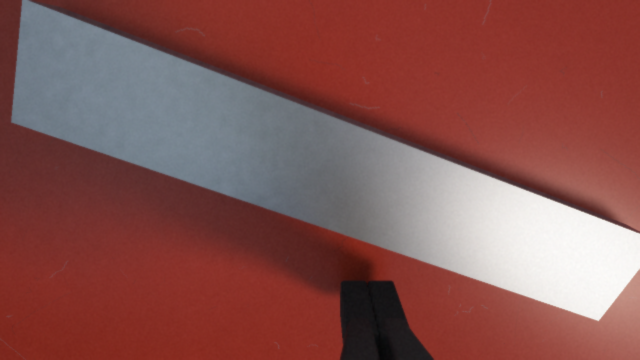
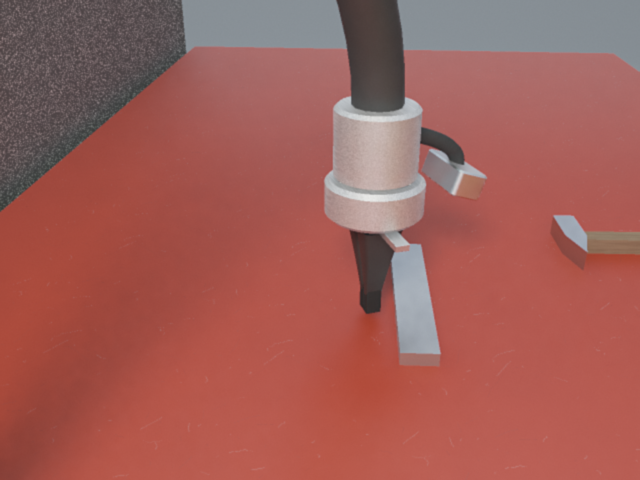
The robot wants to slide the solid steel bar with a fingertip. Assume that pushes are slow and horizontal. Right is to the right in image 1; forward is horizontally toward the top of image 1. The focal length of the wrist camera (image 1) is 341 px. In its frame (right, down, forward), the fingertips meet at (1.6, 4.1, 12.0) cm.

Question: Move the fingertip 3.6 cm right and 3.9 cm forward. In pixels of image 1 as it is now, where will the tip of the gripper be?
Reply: (486, 192)

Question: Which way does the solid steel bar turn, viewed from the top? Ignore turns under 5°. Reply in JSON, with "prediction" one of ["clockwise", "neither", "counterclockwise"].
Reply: {"prediction": "counterclockwise"}
